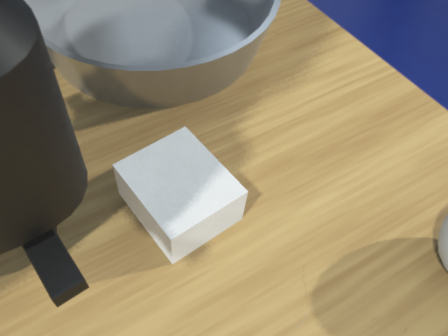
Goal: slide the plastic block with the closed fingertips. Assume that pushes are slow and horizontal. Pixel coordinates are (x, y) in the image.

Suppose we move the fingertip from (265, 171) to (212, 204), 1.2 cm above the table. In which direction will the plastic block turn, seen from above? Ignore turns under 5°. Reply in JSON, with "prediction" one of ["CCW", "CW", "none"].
{"prediction": "CW"}
